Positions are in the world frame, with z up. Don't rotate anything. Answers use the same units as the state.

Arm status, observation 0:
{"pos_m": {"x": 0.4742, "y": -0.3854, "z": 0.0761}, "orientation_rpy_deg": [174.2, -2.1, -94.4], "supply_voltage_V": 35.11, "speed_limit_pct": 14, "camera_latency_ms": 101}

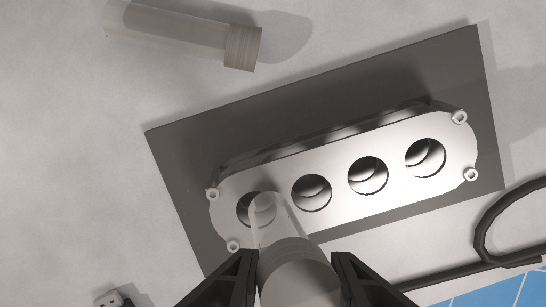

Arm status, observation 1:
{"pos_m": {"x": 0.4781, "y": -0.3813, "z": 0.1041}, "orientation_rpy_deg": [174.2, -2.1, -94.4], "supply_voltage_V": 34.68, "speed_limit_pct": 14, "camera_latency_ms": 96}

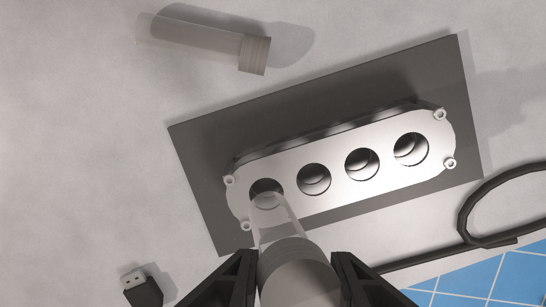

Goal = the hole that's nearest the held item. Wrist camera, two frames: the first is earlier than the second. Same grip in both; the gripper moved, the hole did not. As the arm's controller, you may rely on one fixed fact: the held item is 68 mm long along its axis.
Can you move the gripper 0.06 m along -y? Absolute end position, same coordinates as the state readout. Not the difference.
{"x": 0.4781, "y": -0.4413, "z": 0.1041}

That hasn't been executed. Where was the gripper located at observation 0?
{"x": 0.4742, "y": -0.3854, "z": 0.0761}
